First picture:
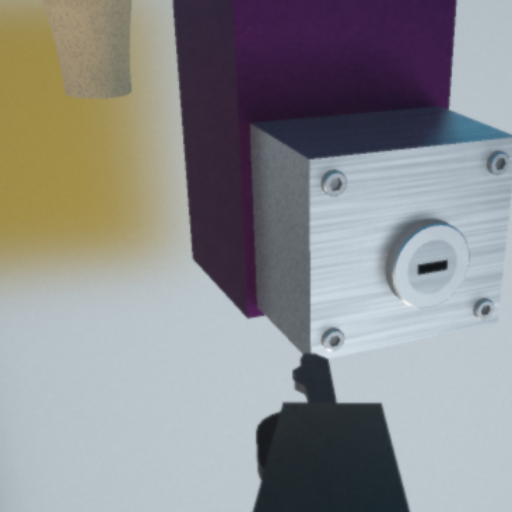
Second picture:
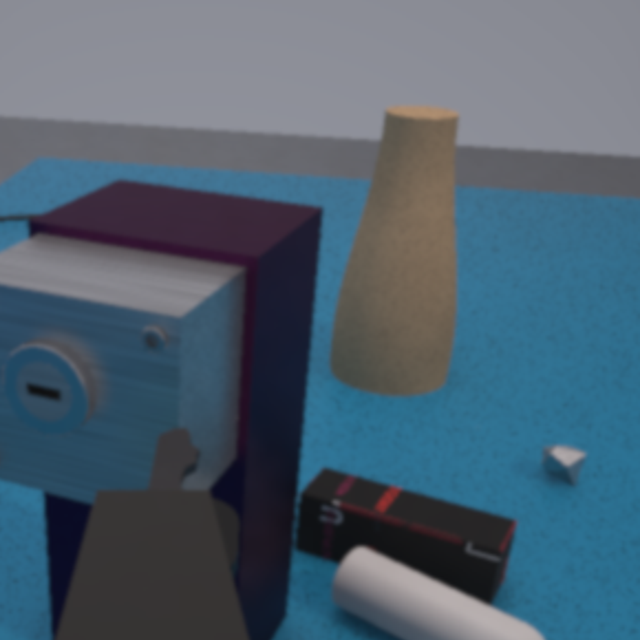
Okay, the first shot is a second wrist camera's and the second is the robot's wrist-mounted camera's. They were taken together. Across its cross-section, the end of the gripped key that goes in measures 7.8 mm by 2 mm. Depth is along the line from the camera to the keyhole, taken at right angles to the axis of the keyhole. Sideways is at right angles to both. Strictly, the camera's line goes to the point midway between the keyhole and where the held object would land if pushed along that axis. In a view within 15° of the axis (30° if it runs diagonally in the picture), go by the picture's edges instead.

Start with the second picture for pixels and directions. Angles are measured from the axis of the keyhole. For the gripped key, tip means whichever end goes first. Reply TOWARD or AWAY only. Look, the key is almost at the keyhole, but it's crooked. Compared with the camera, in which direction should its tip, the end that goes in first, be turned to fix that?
TOWARD
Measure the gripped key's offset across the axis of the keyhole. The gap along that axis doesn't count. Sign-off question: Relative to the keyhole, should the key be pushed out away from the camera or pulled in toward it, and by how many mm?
Out away from the camera, 33.6 mm
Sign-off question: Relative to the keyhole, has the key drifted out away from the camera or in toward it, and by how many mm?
In toward the camera, 33.6 mm
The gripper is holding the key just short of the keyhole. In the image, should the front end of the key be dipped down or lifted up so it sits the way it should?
down
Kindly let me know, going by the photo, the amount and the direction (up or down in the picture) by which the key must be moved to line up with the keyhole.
Up, 23.7 mm
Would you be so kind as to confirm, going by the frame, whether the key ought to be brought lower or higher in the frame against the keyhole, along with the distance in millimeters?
Higher, 23.7 mm
